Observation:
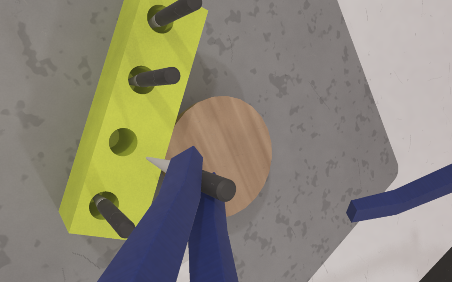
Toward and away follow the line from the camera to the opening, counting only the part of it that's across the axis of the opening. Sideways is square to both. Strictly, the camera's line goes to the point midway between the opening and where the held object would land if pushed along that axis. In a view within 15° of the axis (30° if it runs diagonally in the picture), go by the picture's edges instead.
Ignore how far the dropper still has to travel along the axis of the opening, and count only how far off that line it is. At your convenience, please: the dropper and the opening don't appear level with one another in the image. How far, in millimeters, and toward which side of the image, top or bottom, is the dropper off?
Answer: Toward the bottom, 3.0 mm
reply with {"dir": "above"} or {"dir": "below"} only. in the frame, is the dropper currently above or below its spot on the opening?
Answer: {"dir": "below"}
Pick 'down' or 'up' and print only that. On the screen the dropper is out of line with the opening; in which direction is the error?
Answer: down
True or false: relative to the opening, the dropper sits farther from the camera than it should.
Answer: True
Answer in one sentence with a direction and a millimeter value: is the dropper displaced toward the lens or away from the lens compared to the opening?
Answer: It is displaced 9.6 mm away from the lens.
